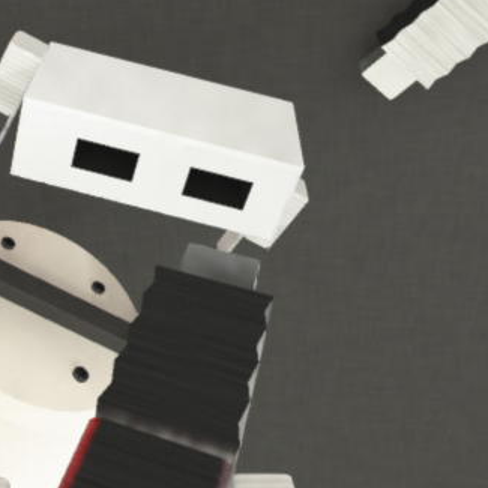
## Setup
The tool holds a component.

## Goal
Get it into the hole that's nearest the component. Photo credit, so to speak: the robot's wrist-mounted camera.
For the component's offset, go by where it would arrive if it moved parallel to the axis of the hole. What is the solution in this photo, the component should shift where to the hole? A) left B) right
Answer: A

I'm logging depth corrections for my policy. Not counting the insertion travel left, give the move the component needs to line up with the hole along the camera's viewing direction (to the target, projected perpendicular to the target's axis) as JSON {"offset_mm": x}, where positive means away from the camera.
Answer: {"offset_mm": -1.4}

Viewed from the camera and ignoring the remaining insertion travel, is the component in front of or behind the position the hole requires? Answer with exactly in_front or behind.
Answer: behind

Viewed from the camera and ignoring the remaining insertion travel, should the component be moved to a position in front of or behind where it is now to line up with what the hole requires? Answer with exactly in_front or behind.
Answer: in_front

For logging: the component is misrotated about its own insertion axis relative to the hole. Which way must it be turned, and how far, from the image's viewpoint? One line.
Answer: clockwise 10 degrees

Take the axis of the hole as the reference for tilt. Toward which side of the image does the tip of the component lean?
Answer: Right

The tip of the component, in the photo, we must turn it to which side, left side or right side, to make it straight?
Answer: left
